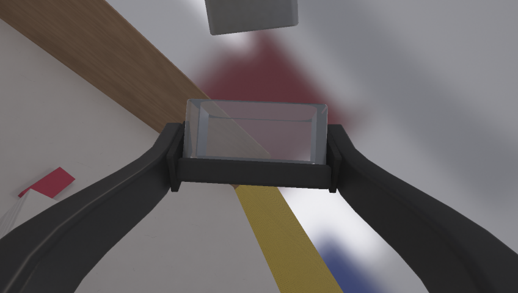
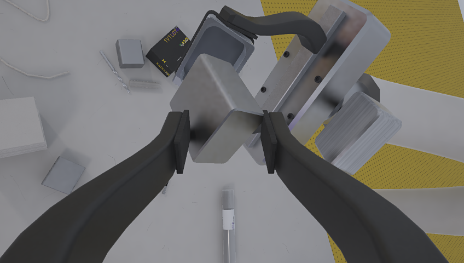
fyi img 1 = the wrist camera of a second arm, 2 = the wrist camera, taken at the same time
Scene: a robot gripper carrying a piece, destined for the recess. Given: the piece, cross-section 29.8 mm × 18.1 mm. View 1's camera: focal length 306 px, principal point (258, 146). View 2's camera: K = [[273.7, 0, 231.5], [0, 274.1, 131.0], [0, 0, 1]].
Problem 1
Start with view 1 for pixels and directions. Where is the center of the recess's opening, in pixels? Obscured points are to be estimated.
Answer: (258, 111)
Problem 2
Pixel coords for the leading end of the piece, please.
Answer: (254, 28)
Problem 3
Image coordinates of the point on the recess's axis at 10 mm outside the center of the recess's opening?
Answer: (260, 82)
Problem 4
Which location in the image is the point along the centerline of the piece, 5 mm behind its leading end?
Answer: (253, 13)
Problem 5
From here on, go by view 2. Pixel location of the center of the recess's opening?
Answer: (212, 65)
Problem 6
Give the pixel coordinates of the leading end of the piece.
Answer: (200, 84)
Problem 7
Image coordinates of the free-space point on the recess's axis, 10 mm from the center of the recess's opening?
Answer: (212, 70)
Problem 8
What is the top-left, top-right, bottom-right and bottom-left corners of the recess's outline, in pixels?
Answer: (210, 21), (250, 48), (214, 103), (176, 80)
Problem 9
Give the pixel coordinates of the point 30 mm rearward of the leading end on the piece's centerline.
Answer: (226, 134)
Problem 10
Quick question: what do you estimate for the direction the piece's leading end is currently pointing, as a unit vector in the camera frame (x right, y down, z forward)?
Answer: [-0.40, -0.73, 0.55]
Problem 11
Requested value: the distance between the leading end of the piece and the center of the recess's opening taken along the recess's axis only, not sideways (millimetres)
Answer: 31 mm
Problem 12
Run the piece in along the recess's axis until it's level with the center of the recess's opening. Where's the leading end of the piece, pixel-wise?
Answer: (204, 66)
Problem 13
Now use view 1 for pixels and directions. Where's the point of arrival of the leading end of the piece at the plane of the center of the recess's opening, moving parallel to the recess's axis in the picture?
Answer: (249, 113)
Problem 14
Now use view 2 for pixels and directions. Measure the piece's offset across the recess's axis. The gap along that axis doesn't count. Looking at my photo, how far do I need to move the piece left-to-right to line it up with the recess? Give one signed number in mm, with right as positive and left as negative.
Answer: +5 mm
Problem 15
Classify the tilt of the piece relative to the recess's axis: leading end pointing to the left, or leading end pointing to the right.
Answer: left
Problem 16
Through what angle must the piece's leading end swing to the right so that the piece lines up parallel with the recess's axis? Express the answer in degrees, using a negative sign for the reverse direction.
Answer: +22
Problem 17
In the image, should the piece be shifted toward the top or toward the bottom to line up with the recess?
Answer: Toward the top
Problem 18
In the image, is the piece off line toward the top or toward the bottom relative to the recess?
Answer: Toward the bottom
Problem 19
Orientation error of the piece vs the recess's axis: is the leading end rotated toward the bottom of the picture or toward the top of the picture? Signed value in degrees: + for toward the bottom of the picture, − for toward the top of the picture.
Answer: -23
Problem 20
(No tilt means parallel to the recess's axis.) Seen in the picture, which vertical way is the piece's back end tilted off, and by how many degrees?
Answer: Down, 23°
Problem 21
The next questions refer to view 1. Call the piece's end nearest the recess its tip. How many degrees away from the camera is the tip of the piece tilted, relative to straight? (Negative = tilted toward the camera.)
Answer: 32°
